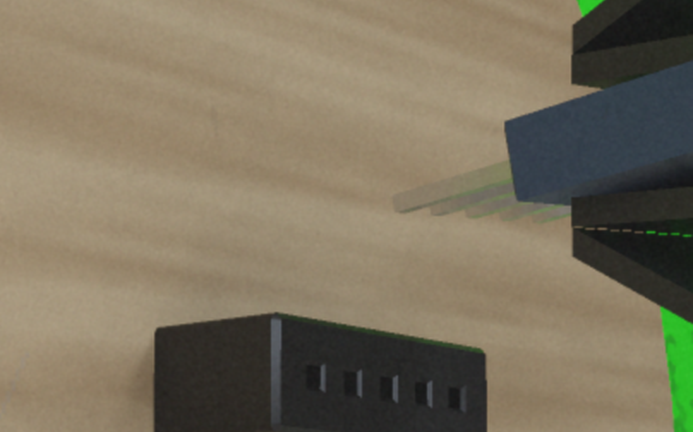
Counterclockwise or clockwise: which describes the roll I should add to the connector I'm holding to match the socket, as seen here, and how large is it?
Clockwise, 6°.
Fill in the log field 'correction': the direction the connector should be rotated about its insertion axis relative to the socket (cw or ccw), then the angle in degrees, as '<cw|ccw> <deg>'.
cw 6
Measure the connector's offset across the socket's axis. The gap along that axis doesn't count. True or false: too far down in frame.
False
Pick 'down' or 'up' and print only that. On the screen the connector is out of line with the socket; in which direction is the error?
up
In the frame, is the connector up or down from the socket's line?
It's up from the line in the frame.
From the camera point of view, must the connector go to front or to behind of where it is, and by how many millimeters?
To front, 2.3 mm
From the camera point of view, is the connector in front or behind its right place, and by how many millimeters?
Behind, 2.3 mm
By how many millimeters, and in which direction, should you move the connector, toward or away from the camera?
2.3 mm toward the camera
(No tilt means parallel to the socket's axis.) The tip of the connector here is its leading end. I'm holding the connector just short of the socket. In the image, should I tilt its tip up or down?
Up
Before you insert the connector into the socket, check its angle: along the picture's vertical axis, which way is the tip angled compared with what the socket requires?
Down
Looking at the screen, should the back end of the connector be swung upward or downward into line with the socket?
downward
